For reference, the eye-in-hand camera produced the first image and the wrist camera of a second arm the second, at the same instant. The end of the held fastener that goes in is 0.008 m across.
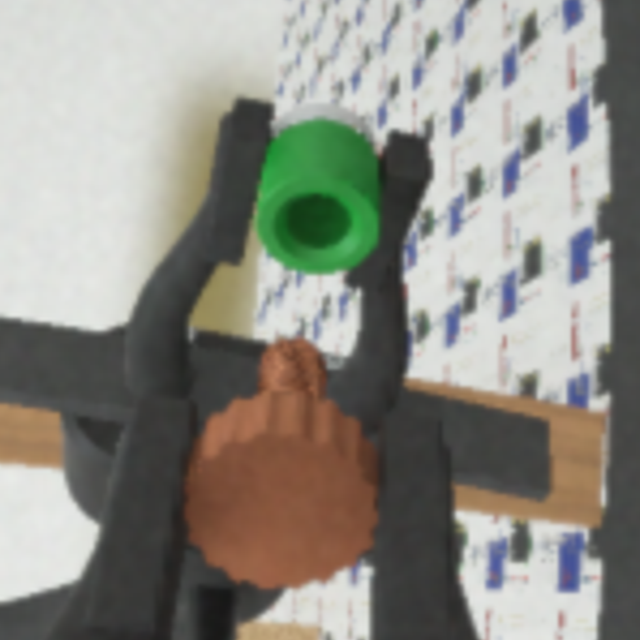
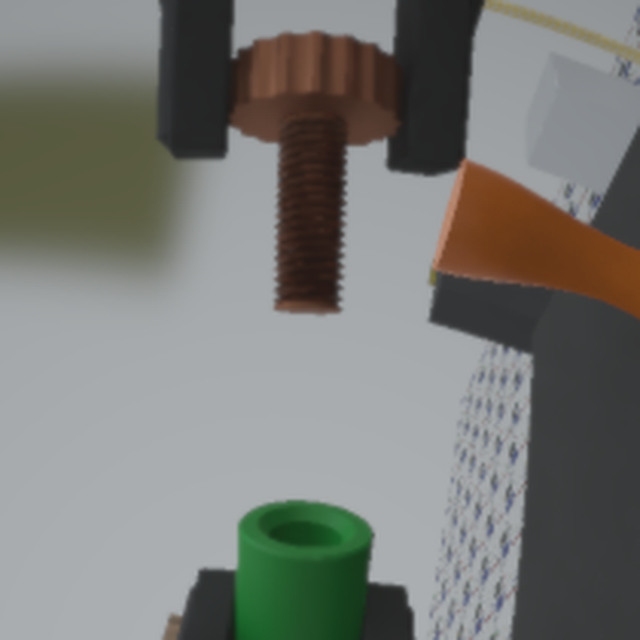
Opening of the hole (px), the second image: [306, 525]
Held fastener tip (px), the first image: [293, 363]
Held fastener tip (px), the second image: [307, 311]
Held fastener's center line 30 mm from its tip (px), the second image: [315, 74]
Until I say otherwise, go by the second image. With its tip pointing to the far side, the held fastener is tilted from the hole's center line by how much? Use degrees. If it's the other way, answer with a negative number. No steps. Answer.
-13
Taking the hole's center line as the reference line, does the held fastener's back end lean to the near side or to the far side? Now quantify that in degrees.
Far side, 13°
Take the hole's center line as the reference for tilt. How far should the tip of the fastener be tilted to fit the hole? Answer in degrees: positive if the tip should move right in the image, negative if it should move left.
-2°
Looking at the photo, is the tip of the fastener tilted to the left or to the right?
To the right.
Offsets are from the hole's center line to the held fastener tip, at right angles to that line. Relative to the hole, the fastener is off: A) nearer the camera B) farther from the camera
A
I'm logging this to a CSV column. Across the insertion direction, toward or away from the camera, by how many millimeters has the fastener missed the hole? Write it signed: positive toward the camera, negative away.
1.9
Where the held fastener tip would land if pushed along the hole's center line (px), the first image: [303, 236]
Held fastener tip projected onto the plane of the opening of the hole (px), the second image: [293, 530]
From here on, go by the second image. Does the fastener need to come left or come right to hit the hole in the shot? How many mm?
Right, 1.6 mm
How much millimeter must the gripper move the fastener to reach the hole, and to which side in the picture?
1.6 mm to the right
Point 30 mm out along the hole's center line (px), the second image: [323, 292]
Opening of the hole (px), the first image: [317, 227]
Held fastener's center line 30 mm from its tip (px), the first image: [281, 509]
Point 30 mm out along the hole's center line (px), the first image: [309, 366]
